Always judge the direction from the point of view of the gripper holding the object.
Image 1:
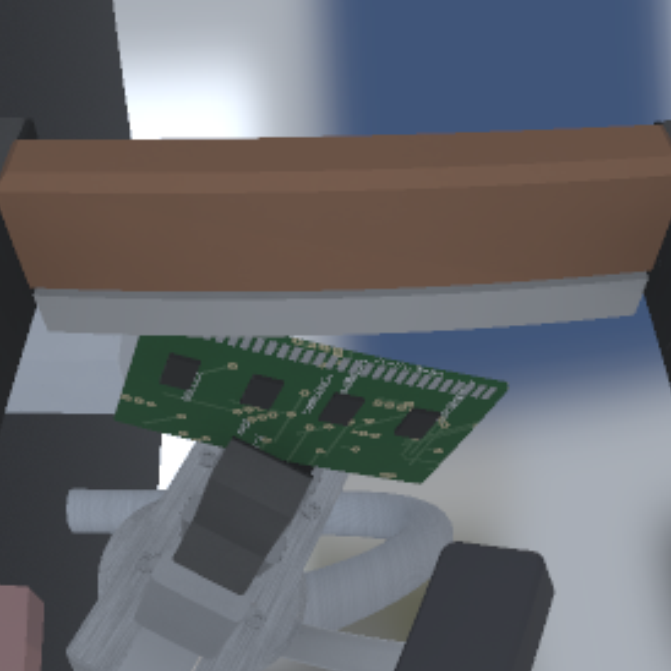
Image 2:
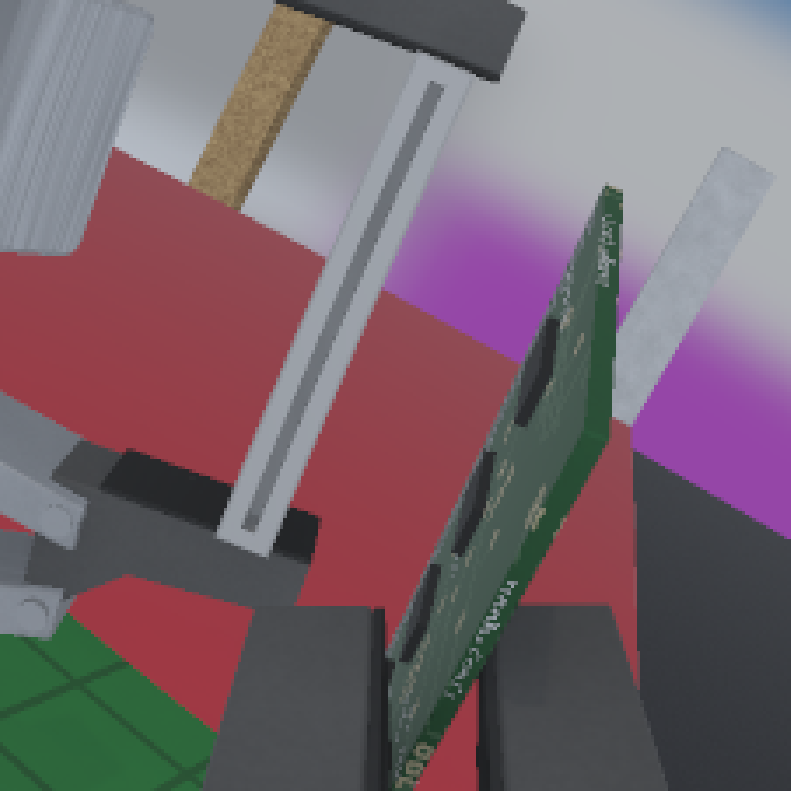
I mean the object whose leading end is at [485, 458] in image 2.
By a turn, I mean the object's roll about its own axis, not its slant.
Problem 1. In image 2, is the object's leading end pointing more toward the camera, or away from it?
Away
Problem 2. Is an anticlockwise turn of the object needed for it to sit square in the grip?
Yes
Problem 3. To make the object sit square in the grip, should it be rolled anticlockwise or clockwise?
Anticlockwise
